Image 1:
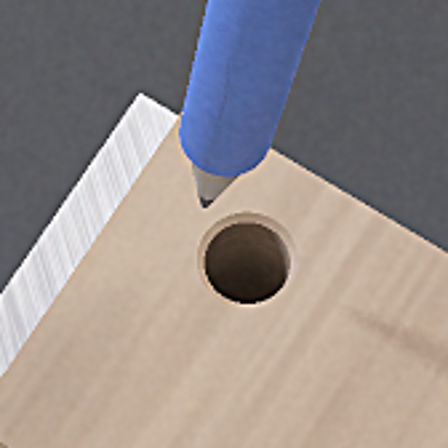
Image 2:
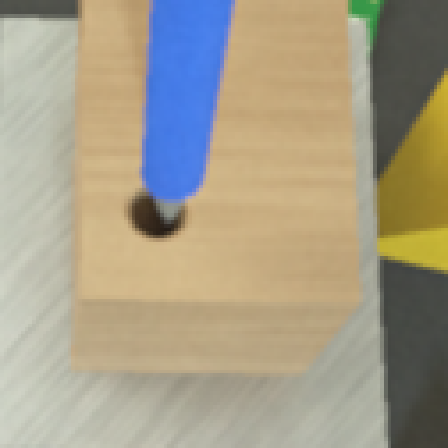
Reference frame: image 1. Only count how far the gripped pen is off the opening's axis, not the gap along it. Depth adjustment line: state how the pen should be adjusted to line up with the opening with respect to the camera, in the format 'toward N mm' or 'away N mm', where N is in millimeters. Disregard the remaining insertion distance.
toward 2 mm
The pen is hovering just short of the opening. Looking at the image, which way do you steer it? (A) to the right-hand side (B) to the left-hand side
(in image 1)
A
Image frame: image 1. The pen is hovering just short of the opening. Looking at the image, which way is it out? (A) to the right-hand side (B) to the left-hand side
B
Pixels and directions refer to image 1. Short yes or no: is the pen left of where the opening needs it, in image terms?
Yes
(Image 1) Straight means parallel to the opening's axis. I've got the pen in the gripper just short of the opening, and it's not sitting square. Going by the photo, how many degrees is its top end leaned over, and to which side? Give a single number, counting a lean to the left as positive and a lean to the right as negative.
-3°
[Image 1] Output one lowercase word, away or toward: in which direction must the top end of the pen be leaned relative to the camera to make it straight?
toward
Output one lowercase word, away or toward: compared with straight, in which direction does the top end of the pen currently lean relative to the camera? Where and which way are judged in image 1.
away
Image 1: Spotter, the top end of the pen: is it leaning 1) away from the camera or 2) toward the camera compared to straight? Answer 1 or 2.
1
